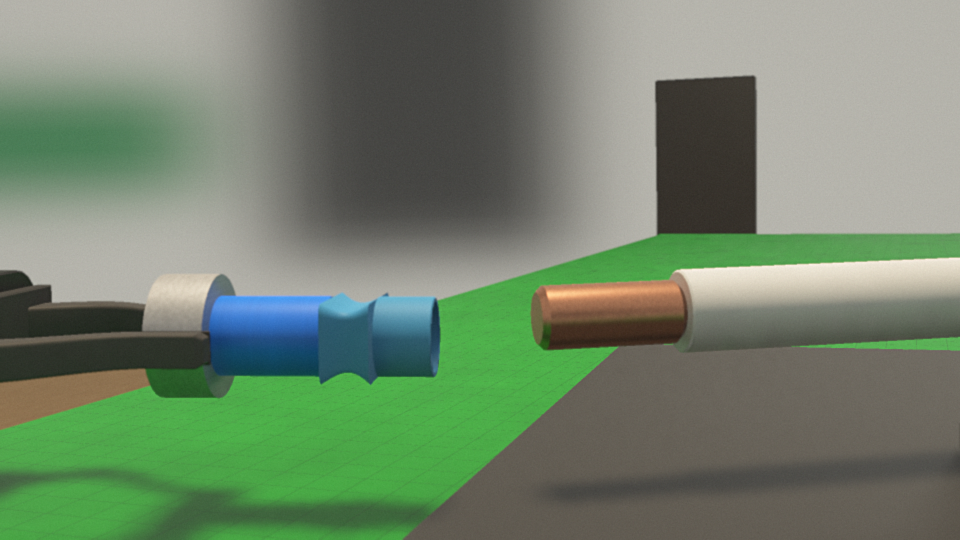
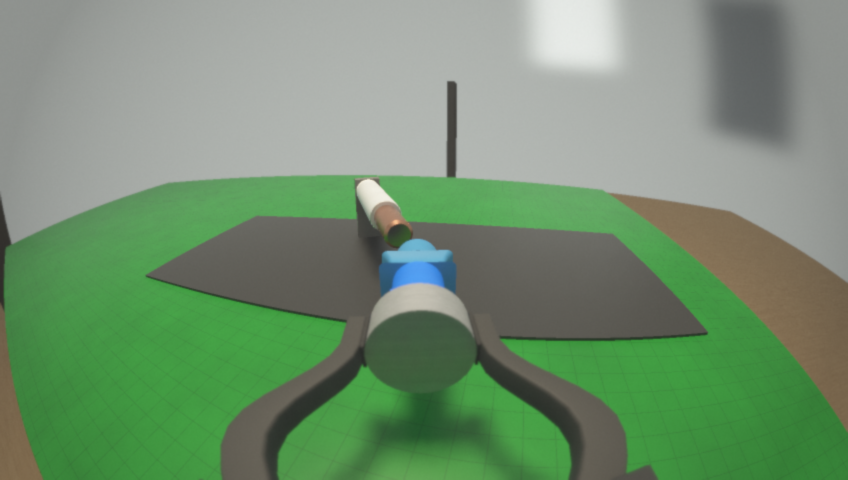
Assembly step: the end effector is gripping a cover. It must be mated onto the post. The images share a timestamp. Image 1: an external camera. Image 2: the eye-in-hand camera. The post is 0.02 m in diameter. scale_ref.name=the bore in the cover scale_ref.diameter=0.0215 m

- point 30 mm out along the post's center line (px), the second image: (411, 252)
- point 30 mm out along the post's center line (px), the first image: (440, 323)
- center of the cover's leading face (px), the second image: (417, 258)
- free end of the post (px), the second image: (399, 235)
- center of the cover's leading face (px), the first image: (435, 336)
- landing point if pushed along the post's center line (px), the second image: (403, 239)
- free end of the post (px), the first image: (536, 318)
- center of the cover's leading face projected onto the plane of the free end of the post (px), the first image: (539, 331)
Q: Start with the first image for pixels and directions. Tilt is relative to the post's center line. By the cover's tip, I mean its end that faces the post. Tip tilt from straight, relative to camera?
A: 15° toward the camera.
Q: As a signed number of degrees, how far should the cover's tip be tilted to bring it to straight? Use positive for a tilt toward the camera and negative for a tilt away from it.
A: -15°
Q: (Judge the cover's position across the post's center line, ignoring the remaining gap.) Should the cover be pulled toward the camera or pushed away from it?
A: pushed
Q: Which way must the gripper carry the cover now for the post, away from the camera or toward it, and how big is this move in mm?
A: Away from the camera, 2.4 mm.
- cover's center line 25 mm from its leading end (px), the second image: (417, 278)
